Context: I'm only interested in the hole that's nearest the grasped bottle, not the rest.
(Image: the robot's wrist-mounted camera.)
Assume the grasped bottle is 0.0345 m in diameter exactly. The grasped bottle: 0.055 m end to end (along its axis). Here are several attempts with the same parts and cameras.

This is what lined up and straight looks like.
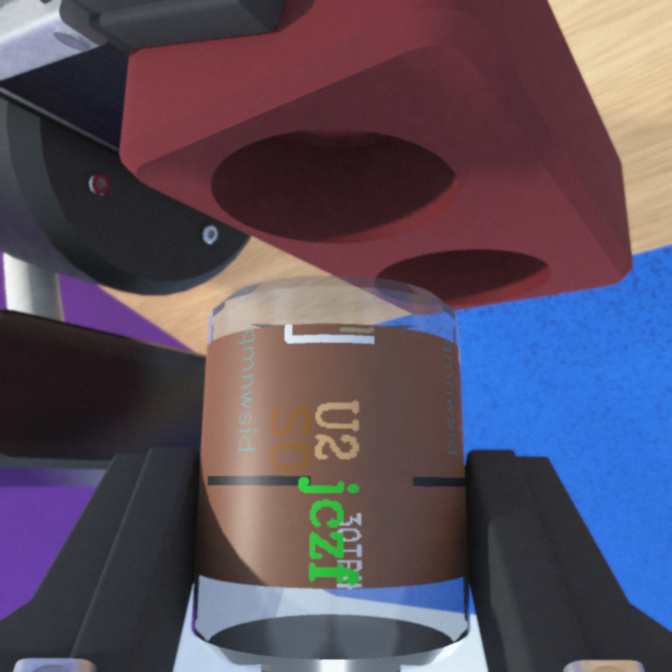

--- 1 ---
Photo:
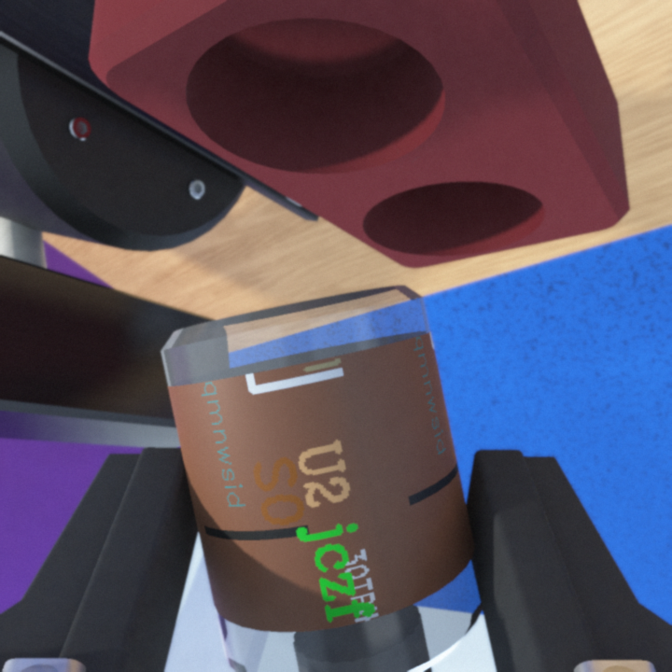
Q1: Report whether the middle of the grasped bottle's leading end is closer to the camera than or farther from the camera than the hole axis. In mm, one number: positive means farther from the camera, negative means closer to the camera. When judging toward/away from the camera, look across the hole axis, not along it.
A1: +0.7

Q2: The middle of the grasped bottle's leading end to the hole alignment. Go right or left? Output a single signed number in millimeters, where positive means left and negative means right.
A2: -2.8

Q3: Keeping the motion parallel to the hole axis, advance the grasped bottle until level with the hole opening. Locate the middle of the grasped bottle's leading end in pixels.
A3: (296, 113)

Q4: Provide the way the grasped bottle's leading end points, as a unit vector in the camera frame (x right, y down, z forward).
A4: [-0.20, -0.98, -0.02]

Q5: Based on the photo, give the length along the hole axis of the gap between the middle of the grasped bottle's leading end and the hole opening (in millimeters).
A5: 29.0

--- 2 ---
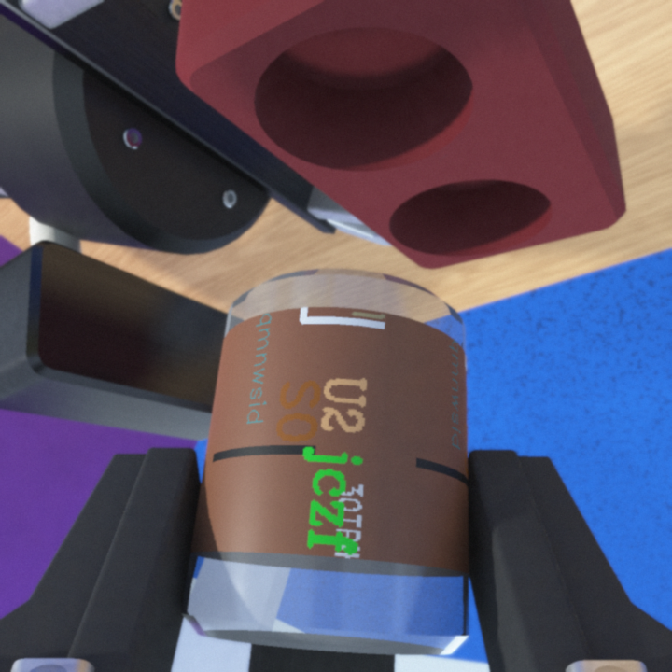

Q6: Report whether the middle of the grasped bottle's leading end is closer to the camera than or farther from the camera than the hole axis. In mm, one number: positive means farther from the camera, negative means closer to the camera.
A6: -0.3

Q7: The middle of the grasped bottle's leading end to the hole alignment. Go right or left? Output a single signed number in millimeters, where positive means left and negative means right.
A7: -2.7

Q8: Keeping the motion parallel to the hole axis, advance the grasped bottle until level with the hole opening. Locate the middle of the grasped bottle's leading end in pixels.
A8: (346, 110)

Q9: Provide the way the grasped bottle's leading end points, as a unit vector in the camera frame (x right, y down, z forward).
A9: [0.07, -0.92, 0.39]

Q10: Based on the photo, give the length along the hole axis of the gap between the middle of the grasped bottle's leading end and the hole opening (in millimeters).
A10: 36.6

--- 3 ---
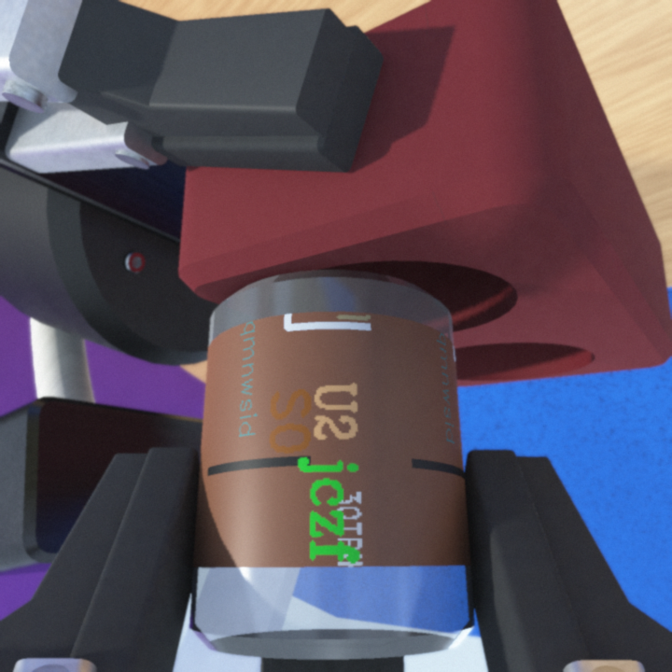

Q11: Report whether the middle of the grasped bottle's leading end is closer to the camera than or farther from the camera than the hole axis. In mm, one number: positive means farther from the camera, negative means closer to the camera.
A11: -0.6

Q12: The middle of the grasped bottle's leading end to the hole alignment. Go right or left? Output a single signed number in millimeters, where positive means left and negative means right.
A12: -8.7

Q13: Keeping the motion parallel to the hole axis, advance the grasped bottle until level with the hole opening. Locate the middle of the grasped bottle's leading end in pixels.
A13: (331, 306)

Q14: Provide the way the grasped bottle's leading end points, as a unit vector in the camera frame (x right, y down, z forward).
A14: [-0.01, -0.94, 0.35]

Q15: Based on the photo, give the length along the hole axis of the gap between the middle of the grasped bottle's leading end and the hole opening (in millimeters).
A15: 1.5

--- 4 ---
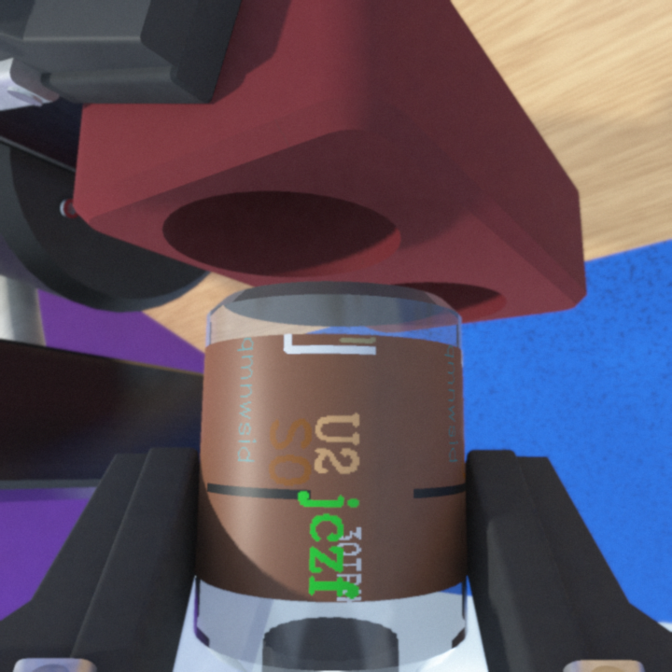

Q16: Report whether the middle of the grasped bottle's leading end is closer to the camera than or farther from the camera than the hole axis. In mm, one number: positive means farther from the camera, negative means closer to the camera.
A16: -7.7

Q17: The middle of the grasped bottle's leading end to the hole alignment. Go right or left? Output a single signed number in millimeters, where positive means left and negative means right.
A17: +7.6

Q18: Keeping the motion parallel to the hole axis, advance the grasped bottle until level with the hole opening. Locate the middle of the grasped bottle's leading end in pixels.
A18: (335, 224)

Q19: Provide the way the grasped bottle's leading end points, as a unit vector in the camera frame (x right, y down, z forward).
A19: [0.01, -0.99, 0.16]

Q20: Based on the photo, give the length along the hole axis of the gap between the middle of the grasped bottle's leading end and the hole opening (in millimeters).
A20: 12.3

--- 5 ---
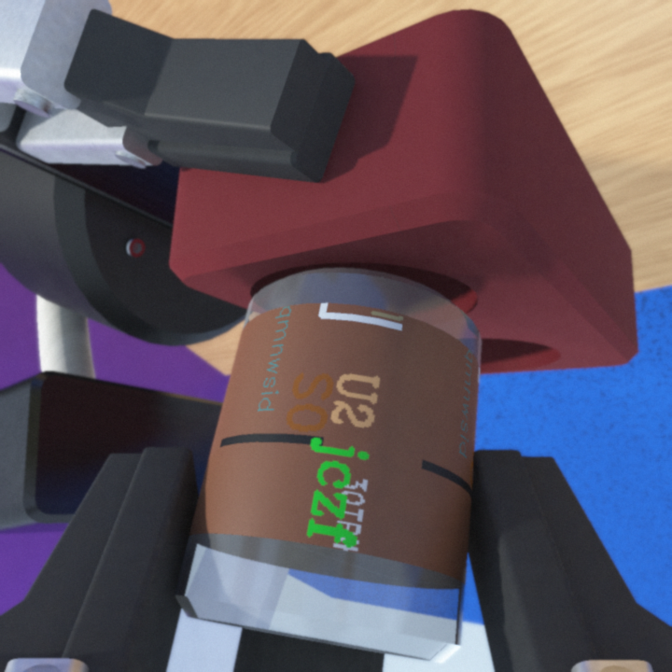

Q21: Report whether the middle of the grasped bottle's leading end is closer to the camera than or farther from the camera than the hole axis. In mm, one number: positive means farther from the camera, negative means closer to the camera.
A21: -5.8

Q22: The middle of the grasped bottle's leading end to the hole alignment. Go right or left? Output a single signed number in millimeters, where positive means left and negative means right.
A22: +0.3

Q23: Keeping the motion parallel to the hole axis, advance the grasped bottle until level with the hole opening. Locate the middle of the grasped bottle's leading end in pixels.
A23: (365, 291)

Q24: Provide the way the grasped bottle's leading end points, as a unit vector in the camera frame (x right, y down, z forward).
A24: [0.16, -0.89, 0.43]

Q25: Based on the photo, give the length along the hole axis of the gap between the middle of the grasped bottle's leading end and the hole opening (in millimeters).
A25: 5.2

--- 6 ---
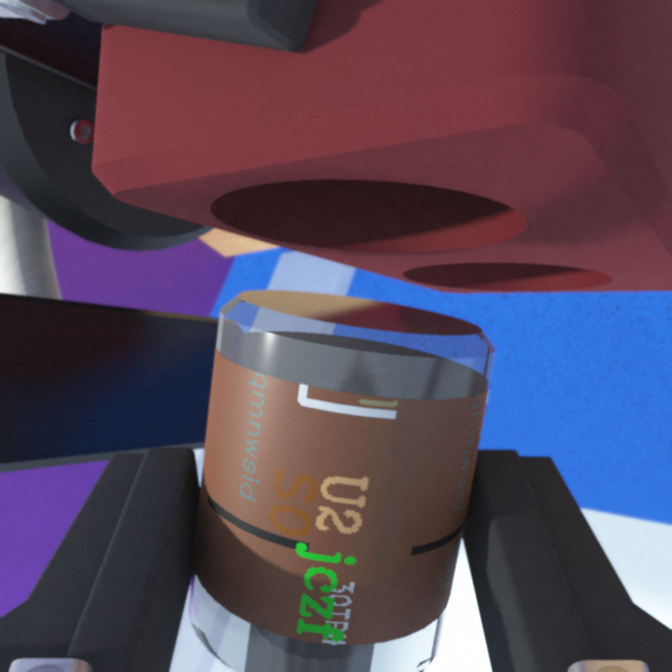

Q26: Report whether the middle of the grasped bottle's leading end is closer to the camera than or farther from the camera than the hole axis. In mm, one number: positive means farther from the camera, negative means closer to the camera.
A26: +5.6

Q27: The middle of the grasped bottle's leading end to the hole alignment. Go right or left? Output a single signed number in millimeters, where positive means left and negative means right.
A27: -0.2

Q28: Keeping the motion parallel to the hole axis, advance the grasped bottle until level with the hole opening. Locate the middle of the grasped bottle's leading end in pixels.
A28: (364, 234)

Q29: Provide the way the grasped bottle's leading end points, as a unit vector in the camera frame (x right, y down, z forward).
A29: [0.14, -0.98, -0.16]

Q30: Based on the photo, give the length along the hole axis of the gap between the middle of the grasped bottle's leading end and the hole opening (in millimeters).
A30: 9.6

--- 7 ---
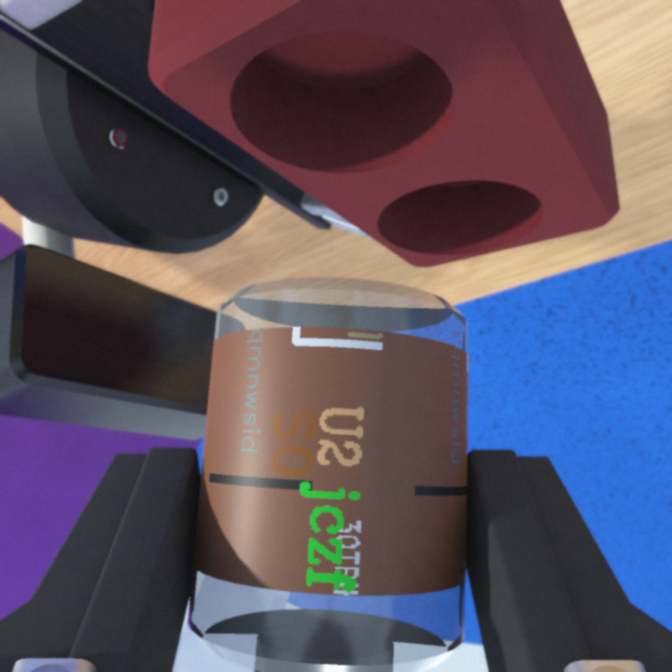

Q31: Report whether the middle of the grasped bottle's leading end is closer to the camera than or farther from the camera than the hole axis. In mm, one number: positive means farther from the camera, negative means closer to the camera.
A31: -4.1

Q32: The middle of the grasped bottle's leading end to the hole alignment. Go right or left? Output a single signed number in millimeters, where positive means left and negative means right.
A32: +0.2

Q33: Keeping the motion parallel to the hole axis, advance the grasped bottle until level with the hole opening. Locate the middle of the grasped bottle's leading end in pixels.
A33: (343, 97)

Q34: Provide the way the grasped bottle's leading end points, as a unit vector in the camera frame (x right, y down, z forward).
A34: [0.05, -0.98, 0.20]

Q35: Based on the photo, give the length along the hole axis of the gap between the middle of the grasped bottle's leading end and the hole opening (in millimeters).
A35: 34.8
